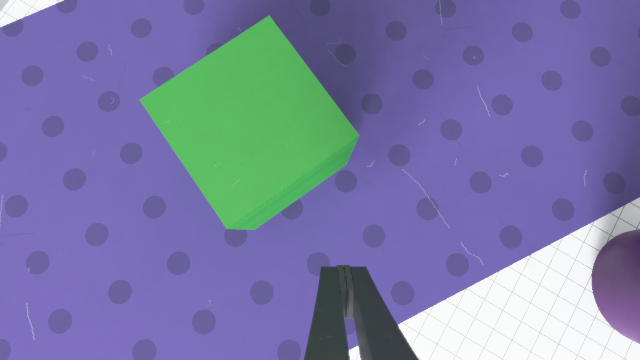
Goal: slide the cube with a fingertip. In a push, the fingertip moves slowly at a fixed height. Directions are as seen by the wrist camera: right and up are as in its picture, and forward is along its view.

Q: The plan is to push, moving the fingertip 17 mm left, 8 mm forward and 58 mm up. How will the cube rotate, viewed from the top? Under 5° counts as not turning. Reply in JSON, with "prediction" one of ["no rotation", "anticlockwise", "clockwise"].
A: {"prediction": "anticlockwise"}
